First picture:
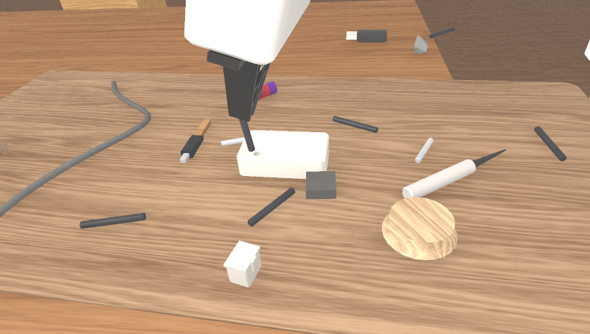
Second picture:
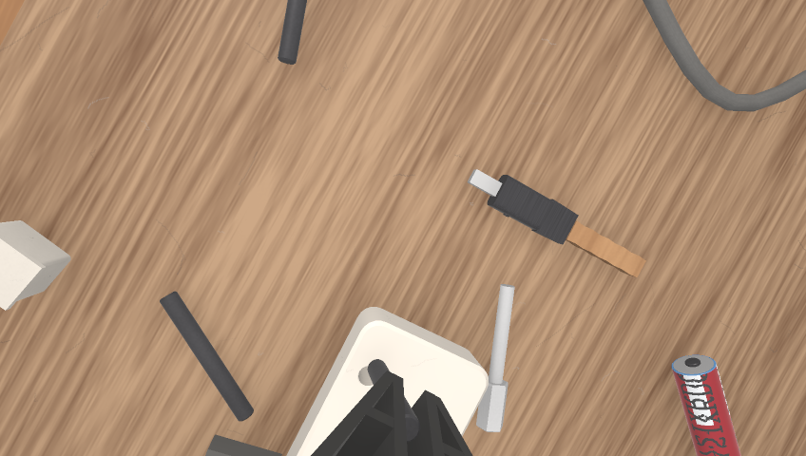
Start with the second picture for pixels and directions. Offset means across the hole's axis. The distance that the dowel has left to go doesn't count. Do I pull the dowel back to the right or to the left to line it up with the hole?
left
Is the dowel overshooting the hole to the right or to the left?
right
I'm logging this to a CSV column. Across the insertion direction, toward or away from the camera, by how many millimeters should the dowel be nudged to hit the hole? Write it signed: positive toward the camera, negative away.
-3.1
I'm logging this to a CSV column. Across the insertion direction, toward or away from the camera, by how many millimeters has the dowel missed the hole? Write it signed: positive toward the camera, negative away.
3.1
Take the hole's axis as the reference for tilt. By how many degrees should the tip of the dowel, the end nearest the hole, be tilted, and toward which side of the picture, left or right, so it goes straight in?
4° to the right
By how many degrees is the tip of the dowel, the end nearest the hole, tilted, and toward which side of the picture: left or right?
4° to the left
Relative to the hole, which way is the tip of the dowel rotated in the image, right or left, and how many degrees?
Left, 4 degrees
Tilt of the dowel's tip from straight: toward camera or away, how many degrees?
Away, 6°
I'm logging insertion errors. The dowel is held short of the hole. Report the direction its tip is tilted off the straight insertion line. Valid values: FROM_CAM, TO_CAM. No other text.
FROM_CAM
